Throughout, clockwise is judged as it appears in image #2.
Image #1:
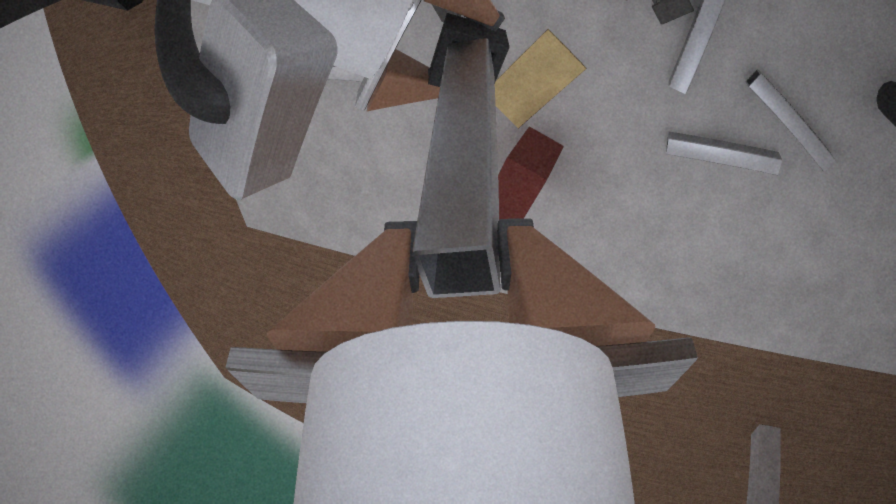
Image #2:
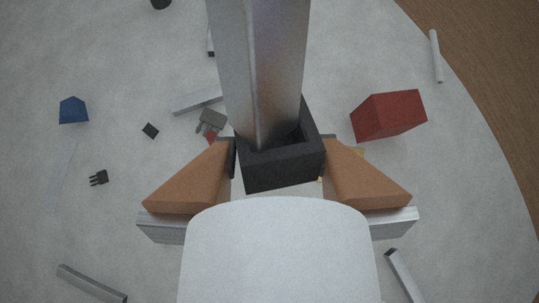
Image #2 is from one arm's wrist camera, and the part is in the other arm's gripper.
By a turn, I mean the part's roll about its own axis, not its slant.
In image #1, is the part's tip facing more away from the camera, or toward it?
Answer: away
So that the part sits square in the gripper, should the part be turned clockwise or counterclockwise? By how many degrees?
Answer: 9.3° clockwise
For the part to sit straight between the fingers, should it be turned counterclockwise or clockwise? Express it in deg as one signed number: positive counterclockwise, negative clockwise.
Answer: -9.3
